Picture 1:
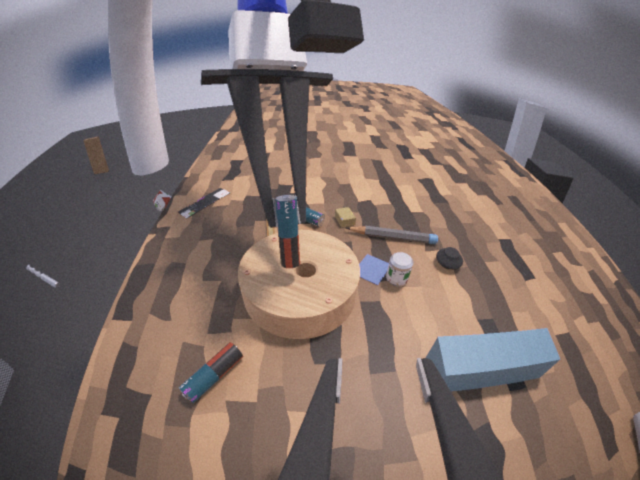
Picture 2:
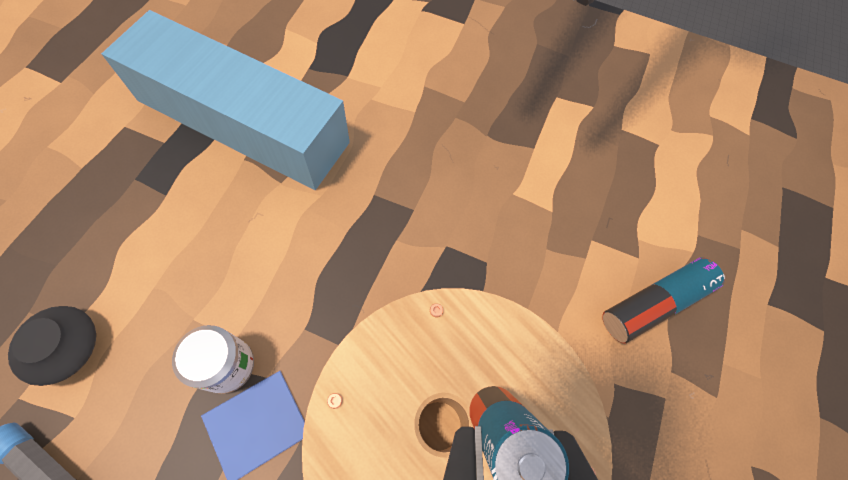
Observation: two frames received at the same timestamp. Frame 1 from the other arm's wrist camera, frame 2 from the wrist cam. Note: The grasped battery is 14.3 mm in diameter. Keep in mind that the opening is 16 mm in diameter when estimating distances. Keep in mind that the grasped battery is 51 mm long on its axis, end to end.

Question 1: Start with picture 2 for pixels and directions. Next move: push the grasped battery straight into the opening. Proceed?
No. Swing the grasped battery's back end 4° right and 14° toward the top of the picture, pivoting on its tip. Shift the grasped battery 13.1 mm left and 3.2 mm toward the bottom of the picture. Then guide it straight in.

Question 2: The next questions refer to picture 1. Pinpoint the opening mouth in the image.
(305, 268)

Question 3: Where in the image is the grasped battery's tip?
(290, 264)

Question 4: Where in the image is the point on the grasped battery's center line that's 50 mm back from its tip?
(285, 197)

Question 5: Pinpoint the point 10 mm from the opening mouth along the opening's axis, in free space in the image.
(305, 259)

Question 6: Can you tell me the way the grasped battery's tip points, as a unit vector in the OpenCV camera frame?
[0.01, 0.90, 0.45]

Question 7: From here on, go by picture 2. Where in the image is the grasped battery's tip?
(493, 411)

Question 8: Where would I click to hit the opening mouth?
(444, 424)

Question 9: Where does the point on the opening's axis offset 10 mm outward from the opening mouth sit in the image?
(447, 423)

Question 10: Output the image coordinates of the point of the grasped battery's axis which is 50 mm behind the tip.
(530, 467)

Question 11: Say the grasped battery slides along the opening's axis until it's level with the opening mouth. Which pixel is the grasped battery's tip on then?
(485, 413)

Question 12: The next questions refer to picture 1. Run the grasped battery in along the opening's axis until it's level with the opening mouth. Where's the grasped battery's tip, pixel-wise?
(291, 276)
